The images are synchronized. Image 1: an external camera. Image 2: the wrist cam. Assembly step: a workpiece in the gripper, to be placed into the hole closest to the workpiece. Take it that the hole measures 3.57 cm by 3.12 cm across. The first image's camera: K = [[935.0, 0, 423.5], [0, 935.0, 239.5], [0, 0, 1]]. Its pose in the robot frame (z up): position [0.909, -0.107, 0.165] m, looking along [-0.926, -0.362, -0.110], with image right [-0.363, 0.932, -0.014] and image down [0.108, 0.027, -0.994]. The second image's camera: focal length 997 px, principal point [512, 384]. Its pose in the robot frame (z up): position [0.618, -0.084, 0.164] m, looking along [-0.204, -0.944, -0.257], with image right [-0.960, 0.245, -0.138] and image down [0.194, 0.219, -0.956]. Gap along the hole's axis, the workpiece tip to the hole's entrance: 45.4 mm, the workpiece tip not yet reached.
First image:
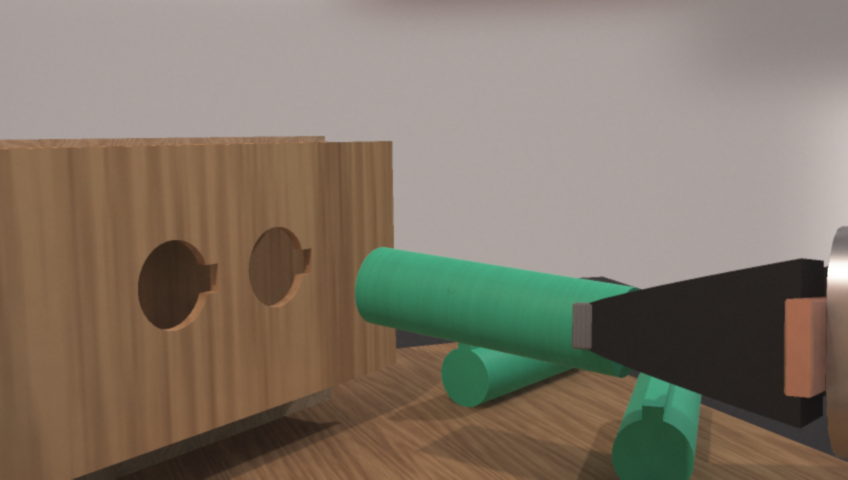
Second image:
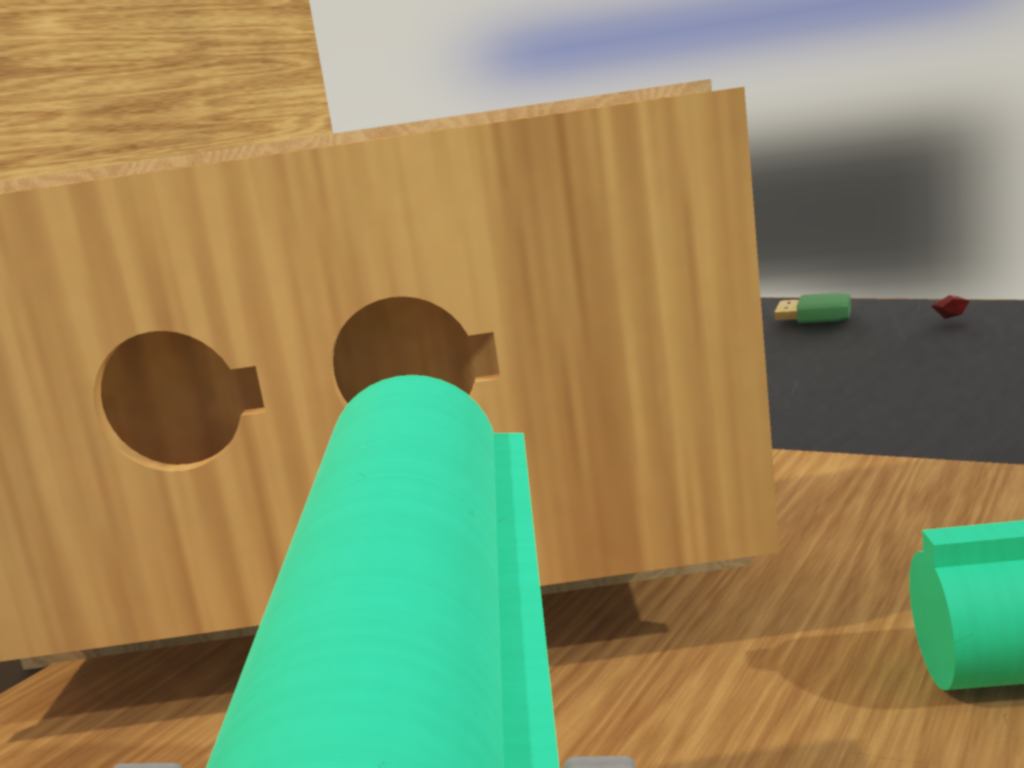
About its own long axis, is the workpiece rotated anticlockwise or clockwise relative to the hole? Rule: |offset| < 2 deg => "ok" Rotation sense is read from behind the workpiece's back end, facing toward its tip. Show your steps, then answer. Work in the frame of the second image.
Across its tip, its midline runs from [317, 454] to [510, 452]
Matched to the hole, that would run from [319, 466] to [509, 440]
So it's rolled about 8° clockwise
Final answer: clockwise
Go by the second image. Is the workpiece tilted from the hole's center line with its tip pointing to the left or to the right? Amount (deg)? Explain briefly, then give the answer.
Tip at [414, 453]
50 mm back along its center line: [388, 614]
If it were straight, that would be at [386, 586]
The difference has a component of 0.6 px to the right
At about 8.22 px/mm, that's 0.6 / 8.22 = 0.1 mm
Its back end leans asin(0.1 / 50) = 0° that way
Final answer: 0 deg
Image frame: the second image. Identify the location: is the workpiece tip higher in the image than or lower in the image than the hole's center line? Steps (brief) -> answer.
Tip at [414, 453], hole at [403, 368]
Gap along the axis ≈ 45.4 mm
Pushed straight in, it lands at [428, 385]
Its miss has a component of 16.5 px toward the bottom of the picture
Scale that way ≈ 4.54 px/mm
Offset = 16.5 / 4.54 = 3.6 mm
Final answer: lower
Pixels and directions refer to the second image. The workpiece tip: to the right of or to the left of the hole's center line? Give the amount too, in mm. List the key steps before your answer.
Tip at [414, 453], hole at [403, 368]
Gap along the axis ≈ 45.4 mm
Pushed straight in, it lands at [428, 385]
Its miss has a component of 24.4 px to the right
Scale that way ≈ 4.7 px/mm
Offset = 24.4 / 4.7 = 5.2 mm
Final answer: 5.2 mm right
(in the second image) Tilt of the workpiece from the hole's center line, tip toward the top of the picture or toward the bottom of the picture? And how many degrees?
4 deg up
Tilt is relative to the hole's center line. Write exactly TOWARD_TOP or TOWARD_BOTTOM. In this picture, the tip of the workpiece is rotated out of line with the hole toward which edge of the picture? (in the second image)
TOWARD_TOP
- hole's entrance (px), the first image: [277, 267]
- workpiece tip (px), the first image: [379, 285]
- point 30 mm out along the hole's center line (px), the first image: [337, 272]
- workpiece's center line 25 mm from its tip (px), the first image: [436, 296]
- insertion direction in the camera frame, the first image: [-0.83, -0.05, 0.56]
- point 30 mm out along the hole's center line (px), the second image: [390, 408]
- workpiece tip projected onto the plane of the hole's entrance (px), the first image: [286, 276]
